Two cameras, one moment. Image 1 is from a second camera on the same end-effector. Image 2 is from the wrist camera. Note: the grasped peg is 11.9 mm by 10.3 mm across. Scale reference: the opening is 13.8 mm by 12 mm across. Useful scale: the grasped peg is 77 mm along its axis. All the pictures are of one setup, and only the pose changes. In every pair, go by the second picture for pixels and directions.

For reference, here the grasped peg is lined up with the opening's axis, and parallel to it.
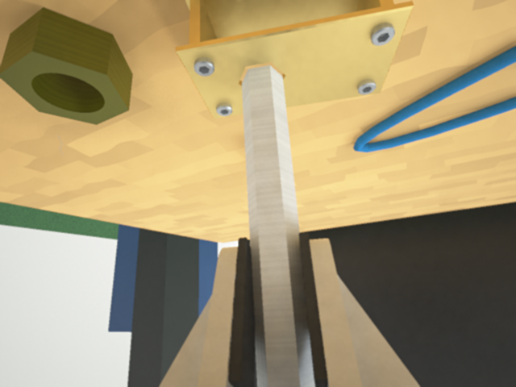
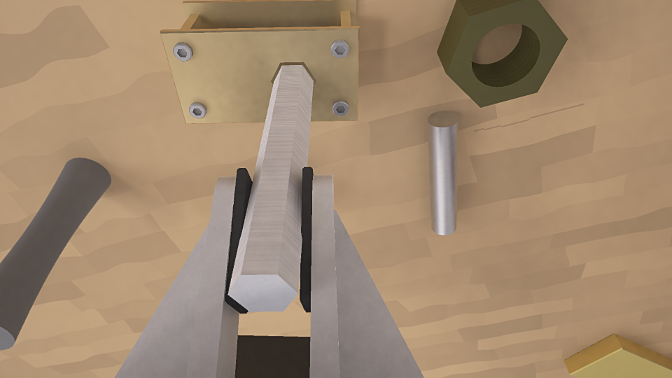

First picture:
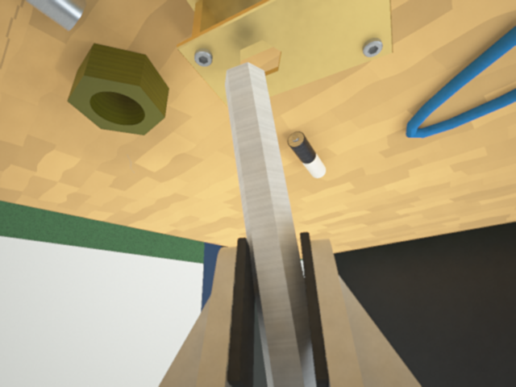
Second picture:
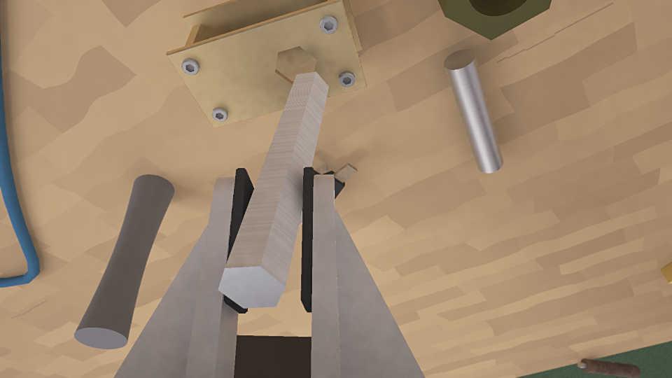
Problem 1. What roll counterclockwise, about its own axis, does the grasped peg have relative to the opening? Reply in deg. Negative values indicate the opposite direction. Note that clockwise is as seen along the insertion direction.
-7

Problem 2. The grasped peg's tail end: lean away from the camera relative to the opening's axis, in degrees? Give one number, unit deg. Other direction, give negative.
-8
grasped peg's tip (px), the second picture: [309, 88]
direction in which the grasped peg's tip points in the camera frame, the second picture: [0.08, -0.61, 0.79]

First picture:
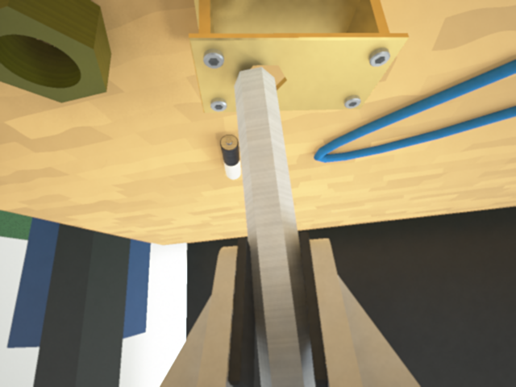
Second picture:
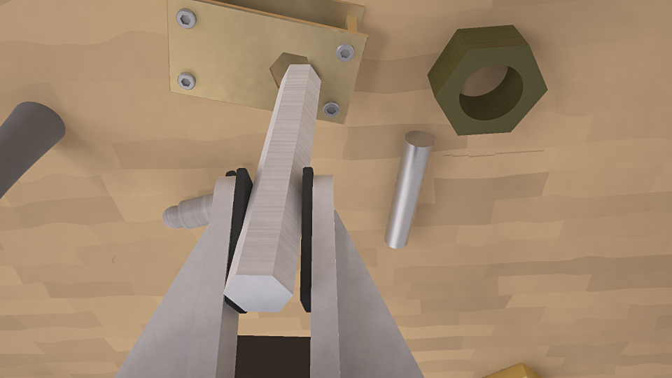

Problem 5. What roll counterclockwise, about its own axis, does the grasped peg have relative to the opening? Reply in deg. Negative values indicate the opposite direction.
13

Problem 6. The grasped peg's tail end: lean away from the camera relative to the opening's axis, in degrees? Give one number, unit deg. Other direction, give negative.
1
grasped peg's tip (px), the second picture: [301, 80]
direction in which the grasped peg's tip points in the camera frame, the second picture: [0.04, -0.66, 0.75]
